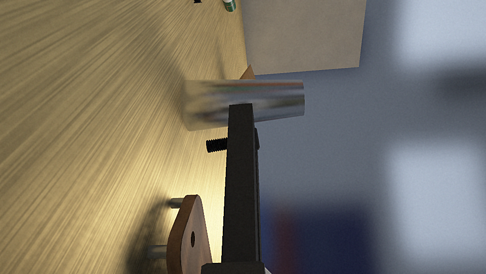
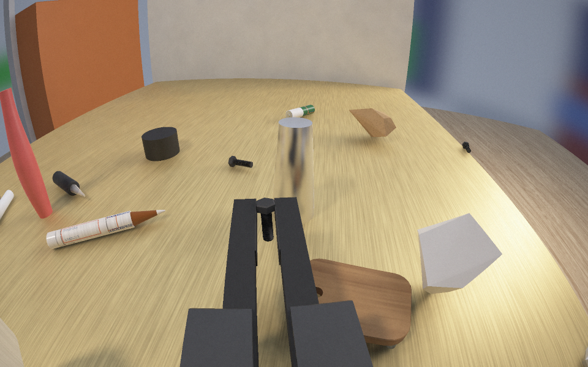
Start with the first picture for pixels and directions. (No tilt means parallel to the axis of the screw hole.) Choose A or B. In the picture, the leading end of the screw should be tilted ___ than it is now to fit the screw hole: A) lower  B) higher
B

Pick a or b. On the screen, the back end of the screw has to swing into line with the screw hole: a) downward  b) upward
a

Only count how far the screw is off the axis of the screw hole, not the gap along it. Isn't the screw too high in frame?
Yes
